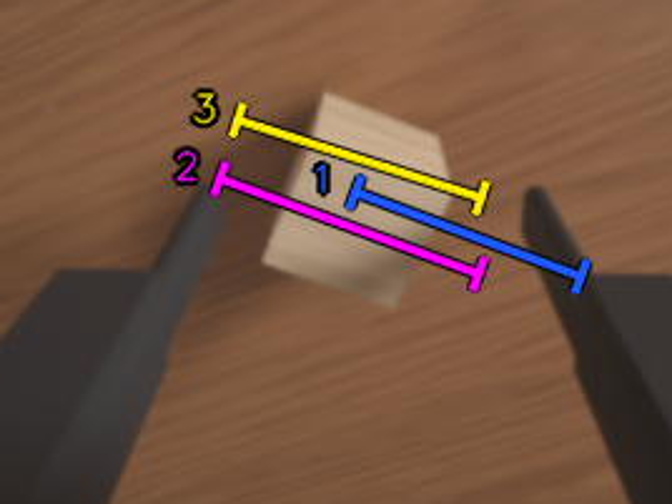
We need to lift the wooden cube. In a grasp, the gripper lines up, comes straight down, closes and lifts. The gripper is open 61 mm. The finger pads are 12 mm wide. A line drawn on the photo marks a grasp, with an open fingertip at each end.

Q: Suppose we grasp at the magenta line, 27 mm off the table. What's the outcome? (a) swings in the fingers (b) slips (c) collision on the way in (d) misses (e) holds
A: e
